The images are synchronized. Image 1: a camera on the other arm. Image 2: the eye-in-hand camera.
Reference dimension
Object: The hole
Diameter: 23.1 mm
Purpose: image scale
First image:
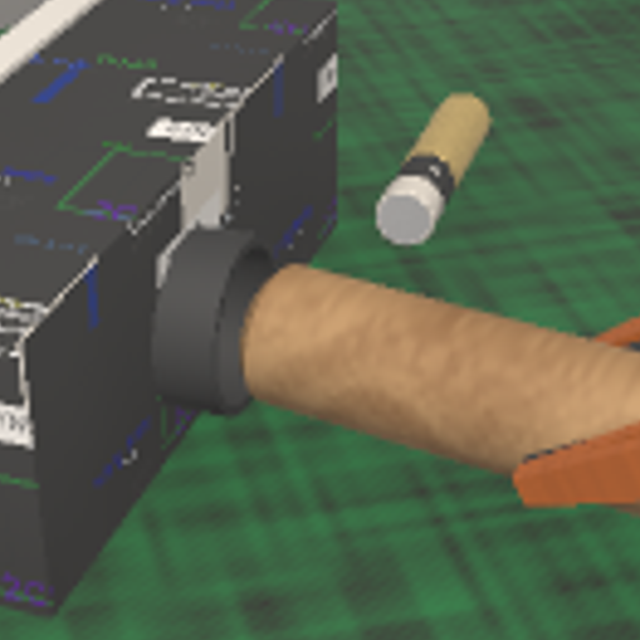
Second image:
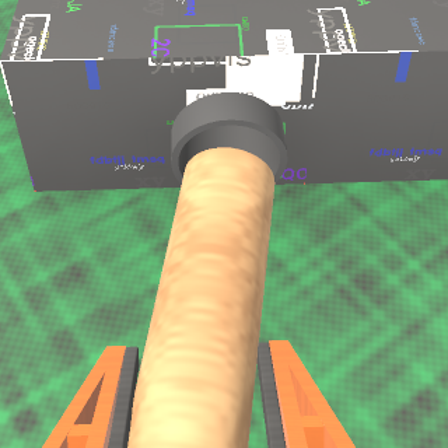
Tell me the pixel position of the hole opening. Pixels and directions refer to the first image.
(246, 326)

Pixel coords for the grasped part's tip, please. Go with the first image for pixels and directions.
(268, 330)

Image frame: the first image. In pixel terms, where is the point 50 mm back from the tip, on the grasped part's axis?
(605, 424)

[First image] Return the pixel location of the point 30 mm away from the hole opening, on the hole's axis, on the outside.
(452, 361)

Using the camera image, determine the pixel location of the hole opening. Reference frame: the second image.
(229, 162)

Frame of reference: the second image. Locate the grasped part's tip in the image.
(230, 172)

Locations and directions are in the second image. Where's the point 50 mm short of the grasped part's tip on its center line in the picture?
(195, 387)

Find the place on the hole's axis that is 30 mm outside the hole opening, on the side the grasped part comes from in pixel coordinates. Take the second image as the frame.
(235, 274)

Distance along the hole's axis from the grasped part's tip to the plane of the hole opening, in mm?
3.1 mm

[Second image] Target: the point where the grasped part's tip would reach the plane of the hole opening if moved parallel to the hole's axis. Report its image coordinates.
(229, 162)

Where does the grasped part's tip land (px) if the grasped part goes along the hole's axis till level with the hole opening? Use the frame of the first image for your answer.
(247, 326)

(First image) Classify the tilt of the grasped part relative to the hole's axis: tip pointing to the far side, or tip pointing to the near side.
Far side

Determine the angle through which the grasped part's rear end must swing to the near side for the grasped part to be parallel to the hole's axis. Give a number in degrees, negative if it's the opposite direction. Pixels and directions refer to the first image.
-7.6

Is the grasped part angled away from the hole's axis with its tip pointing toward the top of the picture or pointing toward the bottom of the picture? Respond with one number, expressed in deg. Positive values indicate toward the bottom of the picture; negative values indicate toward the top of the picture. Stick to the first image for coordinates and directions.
-5.5
